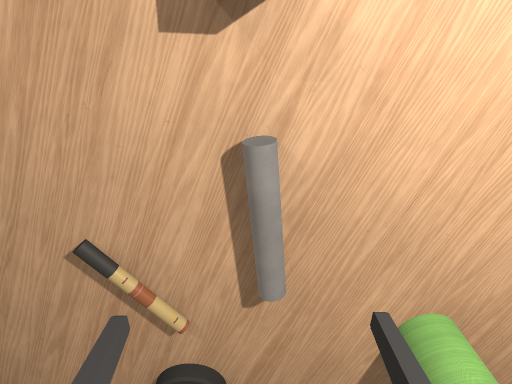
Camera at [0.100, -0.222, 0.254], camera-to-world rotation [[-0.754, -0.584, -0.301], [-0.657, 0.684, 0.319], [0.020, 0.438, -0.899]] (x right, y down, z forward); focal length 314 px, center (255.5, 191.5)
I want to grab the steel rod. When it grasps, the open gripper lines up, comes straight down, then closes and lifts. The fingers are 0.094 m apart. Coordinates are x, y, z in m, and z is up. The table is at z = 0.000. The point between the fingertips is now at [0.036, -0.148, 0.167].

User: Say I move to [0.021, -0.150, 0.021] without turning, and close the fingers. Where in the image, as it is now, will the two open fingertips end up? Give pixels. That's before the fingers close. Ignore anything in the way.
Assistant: [207, 185] and [322, 184]

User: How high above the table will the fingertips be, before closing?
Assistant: 0.021 m

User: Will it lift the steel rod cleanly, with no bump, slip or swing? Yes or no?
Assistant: No

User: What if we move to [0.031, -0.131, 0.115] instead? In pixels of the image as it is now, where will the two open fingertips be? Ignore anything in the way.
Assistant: [151, 268] and [320, 266]

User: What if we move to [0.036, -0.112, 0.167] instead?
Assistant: [83, 369] and [305, 365]

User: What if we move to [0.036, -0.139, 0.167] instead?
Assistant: [115, 335] and [352, 331]

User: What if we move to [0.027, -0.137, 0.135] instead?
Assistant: [155, 290] and [344, 288]

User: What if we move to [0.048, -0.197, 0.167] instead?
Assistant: [175, 223] and [462, 220]

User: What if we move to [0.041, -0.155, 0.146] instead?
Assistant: [142, 269] and [358, 267]
